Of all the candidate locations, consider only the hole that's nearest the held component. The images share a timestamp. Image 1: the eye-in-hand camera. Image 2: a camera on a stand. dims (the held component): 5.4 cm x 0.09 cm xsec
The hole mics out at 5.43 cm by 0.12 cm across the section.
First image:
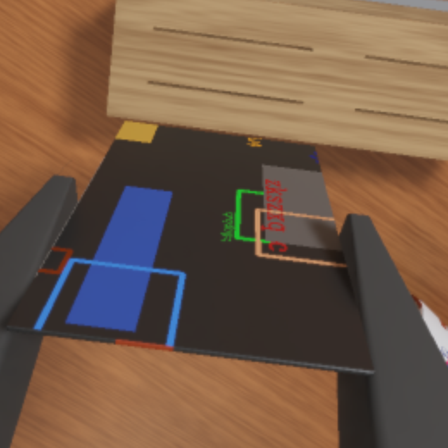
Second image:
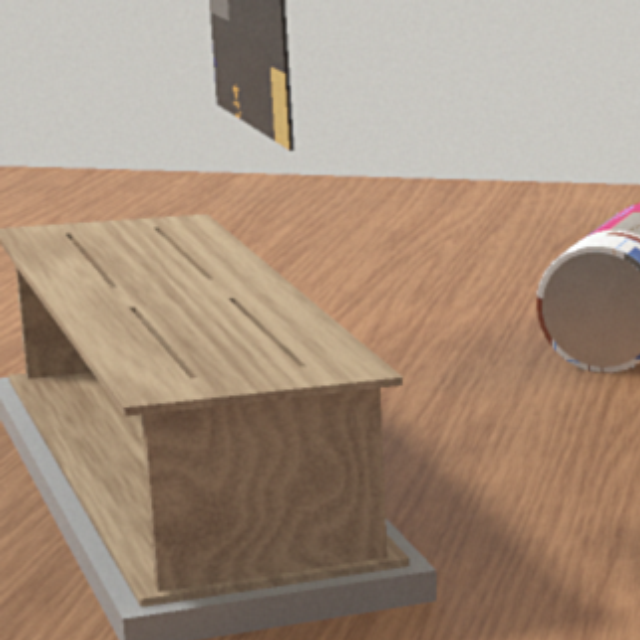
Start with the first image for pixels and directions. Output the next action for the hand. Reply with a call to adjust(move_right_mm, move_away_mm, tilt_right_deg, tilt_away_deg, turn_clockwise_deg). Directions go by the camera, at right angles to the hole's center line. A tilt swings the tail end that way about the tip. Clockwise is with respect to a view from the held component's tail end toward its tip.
adjust(0.0, 0.0, 0, 0, 0)
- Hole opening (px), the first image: (225, 92)
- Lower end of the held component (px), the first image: (220, 134)
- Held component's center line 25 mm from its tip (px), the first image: (215, 172)
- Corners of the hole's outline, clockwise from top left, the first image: (150, 81), (300, 100), (300, 104), (150, 84)
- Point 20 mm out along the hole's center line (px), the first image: (223, 112)
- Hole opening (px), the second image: (265, 330)
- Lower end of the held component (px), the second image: (253, 126)
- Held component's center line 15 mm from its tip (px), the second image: (247, 44)
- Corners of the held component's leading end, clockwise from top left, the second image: (218, 106), (222, 106), (292, 149), (287, 150)
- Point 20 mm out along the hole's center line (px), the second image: (258, 226)
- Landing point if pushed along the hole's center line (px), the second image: (265, 330)
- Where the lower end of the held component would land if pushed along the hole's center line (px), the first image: (225, 92)
